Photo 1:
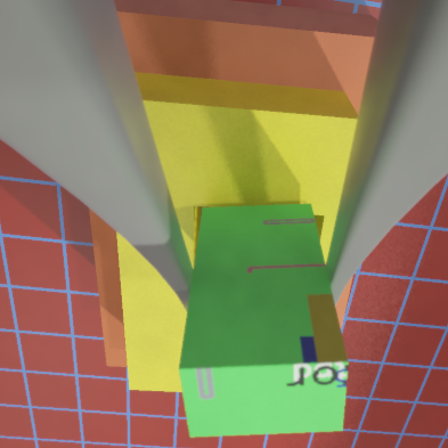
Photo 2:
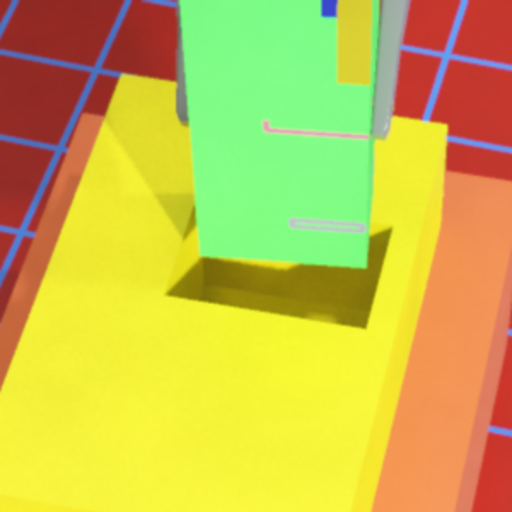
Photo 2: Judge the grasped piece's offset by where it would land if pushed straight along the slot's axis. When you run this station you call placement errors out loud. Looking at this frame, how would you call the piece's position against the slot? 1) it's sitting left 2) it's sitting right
2
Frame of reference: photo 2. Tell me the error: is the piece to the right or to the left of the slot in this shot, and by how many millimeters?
To the right, 1.6 millimeters
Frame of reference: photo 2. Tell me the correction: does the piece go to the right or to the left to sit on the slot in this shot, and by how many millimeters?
To the left, 1.6 millimeters
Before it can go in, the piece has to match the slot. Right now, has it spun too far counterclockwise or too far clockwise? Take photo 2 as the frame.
counterclockwise
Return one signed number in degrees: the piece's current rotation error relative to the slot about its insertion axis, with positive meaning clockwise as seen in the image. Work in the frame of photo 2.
-7
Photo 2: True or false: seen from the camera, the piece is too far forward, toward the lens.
False
